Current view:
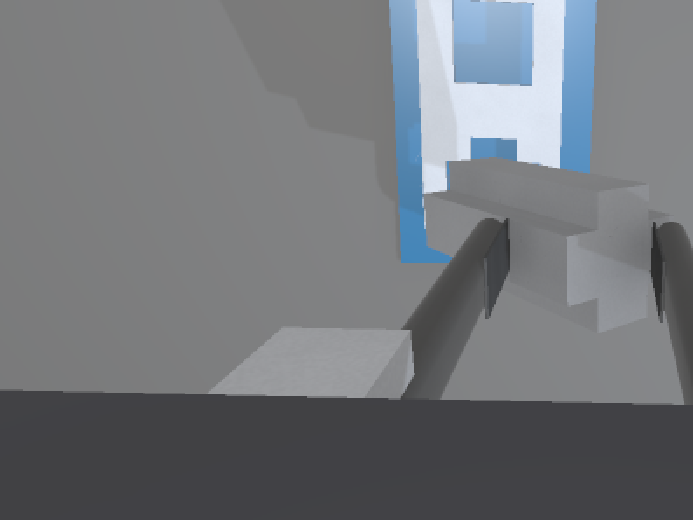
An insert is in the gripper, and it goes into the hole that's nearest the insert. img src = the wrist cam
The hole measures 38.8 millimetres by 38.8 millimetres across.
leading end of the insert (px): (475, 212)
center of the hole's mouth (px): (493, 184)
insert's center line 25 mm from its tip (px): (513, 224)
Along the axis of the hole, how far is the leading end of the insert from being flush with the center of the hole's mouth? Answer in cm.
Can't tell exactly from nearly end-on: about 3.80 to 6.60 cm. A side view would settle it.
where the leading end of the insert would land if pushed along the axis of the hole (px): (482, 187)
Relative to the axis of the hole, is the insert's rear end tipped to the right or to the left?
right
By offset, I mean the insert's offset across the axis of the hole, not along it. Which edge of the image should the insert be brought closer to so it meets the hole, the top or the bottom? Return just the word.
top
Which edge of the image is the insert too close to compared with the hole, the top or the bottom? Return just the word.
bottom
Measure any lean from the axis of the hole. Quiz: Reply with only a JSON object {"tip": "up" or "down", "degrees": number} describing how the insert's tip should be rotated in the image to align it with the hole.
{"tip": "up", "degrees": 2}
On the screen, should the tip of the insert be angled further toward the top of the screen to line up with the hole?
Yes
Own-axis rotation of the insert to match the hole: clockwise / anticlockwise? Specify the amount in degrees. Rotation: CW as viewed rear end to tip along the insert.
2° clockwise
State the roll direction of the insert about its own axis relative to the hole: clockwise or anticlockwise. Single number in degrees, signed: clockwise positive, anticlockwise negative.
-2
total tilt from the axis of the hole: 34°
